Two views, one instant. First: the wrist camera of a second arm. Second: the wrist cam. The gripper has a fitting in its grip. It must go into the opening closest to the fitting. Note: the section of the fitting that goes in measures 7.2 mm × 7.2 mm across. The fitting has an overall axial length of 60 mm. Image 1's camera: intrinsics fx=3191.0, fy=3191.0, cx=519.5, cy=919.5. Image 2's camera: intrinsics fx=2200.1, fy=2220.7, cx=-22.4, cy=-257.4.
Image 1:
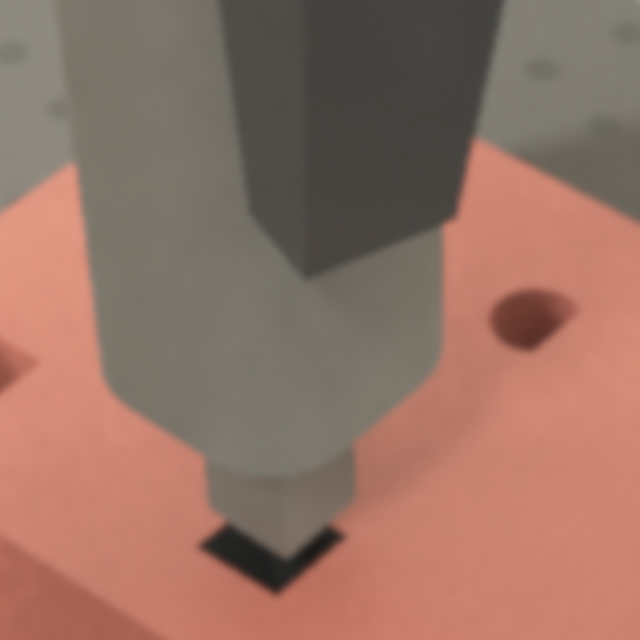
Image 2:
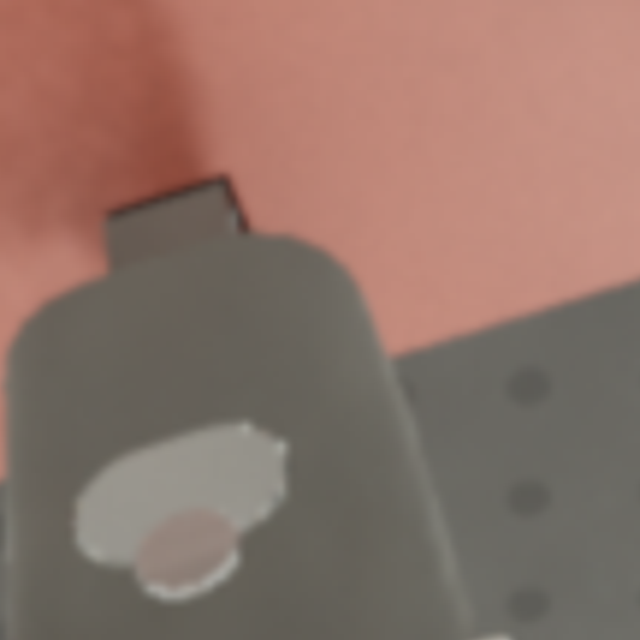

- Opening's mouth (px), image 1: (271, 541)
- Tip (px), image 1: (282, 506)
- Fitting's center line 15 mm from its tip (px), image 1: (271, 344)
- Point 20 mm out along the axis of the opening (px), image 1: (256, 319)
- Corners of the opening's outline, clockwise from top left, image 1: (194, 547), (267, 487), (349, 536), (276, 597)
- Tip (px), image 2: (182, 250)
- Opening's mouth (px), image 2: (187, 245)
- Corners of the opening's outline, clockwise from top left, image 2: (104, 212), (228, 171), (270, 277), (148, 317)
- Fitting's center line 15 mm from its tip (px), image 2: (212, 424)
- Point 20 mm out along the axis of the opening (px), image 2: (219, 477)
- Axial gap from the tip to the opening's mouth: 2 mm
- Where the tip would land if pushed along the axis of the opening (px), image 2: (179, 227)
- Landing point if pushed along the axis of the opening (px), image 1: (284, 530)

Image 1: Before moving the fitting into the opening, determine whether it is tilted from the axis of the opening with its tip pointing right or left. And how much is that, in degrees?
0°

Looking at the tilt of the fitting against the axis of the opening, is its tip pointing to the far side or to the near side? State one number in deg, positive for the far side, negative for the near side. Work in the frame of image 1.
2

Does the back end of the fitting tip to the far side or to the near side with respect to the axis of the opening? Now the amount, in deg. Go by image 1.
2° to the near side

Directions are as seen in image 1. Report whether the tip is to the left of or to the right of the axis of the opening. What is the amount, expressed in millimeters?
1 mm right

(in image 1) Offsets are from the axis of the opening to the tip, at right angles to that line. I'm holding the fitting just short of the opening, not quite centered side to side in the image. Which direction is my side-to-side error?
Rightward.

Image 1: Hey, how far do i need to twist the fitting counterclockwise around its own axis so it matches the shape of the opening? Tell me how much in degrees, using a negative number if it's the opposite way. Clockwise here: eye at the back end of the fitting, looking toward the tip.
1
